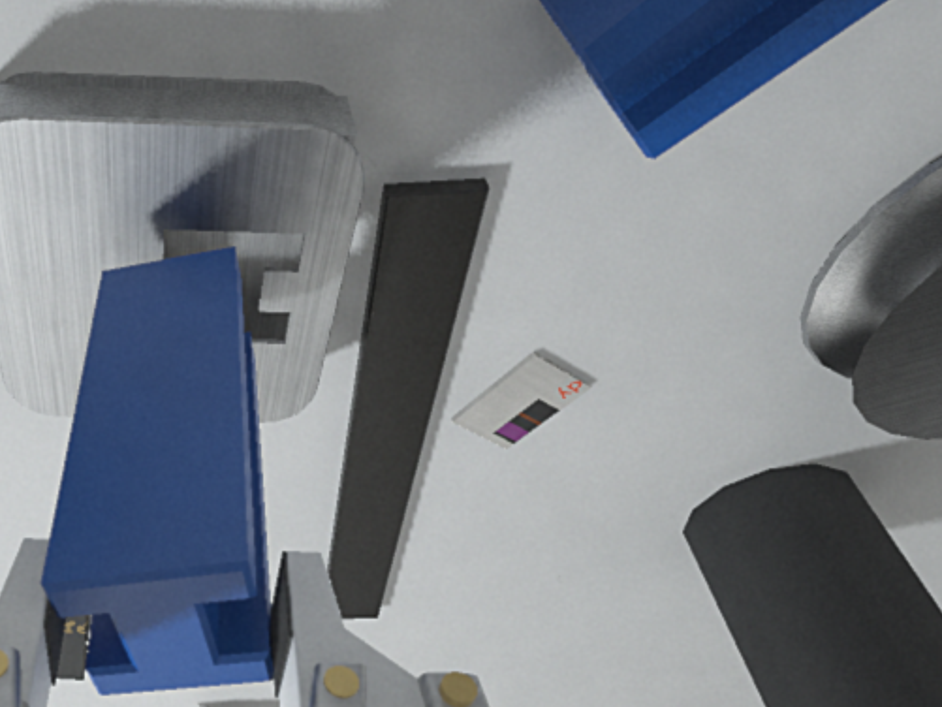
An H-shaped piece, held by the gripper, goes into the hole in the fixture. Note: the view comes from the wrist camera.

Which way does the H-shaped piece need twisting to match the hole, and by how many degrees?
Clockwise, 14°

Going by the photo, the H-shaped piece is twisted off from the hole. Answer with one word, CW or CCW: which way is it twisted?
CCW

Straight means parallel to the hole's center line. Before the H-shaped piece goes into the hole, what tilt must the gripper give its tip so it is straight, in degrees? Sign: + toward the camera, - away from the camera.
+6°

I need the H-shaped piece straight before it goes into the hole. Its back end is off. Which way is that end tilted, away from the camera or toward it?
Toward the camera.

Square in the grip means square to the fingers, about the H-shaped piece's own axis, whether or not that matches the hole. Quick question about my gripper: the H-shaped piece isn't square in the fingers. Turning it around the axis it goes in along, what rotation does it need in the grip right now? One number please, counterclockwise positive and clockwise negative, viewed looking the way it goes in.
-14°

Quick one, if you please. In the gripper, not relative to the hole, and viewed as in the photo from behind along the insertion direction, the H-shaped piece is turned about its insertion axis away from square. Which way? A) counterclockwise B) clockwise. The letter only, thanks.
A

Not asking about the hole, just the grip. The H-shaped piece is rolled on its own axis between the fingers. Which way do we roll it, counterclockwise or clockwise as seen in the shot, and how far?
Clockwise, 14°

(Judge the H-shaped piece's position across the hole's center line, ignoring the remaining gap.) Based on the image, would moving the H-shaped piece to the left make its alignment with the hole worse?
Yes

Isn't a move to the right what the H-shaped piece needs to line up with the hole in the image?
Yes

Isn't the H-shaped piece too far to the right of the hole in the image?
No

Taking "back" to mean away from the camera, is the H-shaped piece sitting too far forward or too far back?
too far forward

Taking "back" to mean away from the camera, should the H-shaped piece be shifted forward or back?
back

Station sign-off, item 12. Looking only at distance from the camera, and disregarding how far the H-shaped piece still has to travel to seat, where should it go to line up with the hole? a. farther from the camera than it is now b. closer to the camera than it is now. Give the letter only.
a
